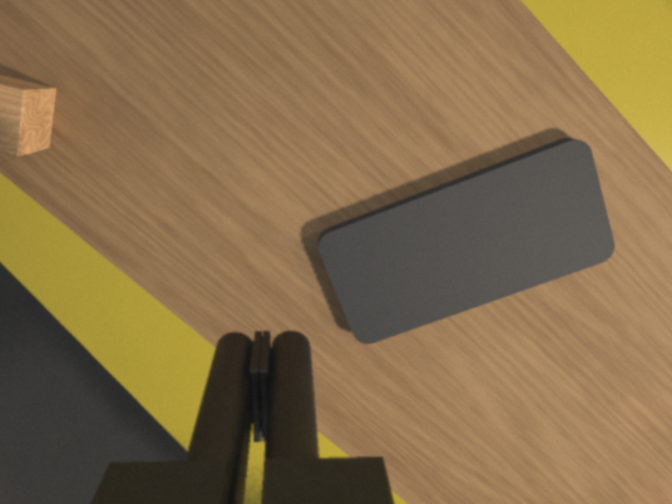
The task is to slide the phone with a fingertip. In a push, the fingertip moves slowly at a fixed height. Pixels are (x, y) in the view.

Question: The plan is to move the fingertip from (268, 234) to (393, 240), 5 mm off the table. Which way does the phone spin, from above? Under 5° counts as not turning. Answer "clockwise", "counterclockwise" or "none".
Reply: none
